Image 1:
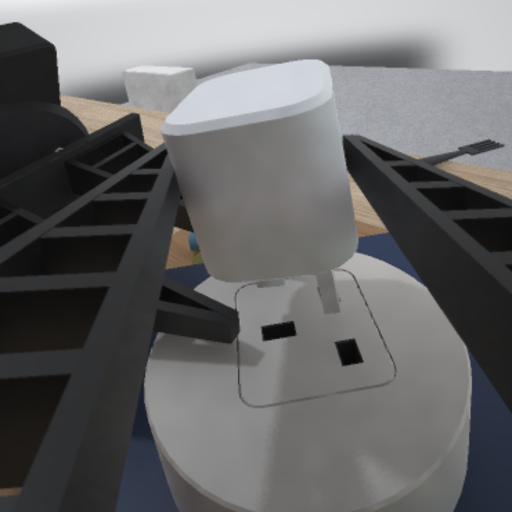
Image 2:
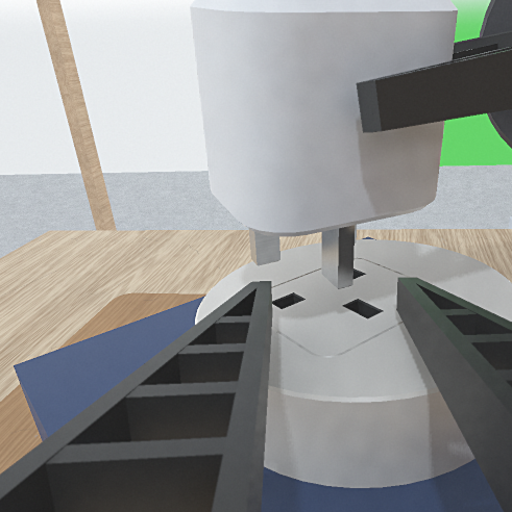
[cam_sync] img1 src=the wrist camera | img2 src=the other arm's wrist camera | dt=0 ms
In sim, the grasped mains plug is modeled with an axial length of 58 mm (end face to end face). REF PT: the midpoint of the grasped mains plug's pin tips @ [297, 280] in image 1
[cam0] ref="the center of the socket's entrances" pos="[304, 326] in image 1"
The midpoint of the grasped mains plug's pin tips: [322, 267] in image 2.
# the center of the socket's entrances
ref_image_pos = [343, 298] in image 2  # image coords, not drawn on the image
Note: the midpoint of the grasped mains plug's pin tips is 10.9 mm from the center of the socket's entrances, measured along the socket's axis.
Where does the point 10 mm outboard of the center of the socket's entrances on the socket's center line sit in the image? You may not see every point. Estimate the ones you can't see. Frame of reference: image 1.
[301, 297]
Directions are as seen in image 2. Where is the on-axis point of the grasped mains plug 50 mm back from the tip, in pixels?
[322, 45]
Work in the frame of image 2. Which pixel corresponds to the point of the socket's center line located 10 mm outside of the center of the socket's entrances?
[341, 263]
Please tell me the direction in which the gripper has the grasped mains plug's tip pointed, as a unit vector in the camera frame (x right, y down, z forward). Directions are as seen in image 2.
[-0.01, 0.87, 0.50]
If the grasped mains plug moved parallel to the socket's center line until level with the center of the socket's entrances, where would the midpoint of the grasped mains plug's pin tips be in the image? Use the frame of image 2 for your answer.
[324, 306]
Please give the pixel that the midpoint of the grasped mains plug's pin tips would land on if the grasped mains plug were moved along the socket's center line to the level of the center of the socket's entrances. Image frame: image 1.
[301, 310]
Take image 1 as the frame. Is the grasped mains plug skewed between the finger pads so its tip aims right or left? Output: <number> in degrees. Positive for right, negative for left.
+13
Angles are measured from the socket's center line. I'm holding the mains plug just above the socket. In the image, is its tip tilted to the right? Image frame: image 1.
Yes
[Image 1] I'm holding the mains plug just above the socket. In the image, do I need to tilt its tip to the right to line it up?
No
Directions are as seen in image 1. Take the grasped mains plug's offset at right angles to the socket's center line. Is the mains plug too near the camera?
No
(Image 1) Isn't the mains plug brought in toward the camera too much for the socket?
No
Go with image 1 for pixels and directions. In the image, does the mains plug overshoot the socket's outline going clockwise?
Yes.
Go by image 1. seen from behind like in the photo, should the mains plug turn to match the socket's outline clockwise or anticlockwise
anticlockwise
